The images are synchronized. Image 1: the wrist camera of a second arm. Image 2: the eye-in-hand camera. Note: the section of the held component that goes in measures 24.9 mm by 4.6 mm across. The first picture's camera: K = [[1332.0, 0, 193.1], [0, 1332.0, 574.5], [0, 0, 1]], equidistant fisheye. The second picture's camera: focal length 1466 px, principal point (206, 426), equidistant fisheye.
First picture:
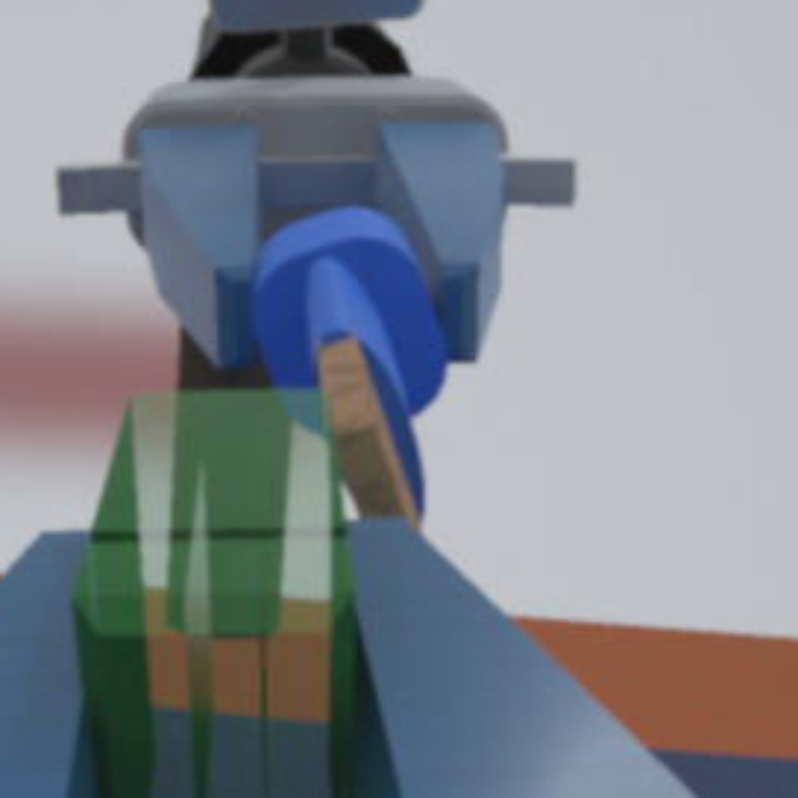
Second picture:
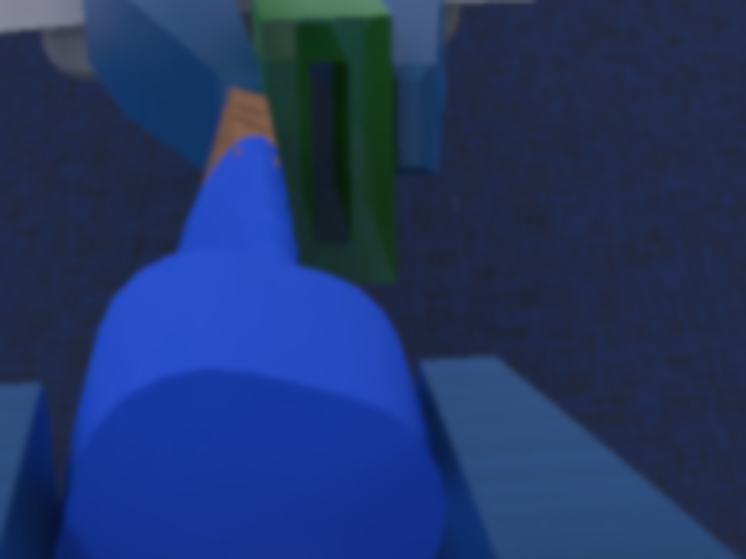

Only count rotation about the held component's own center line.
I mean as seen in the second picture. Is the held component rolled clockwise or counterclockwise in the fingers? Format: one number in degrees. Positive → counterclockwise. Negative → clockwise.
-19
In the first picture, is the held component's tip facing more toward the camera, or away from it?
toward
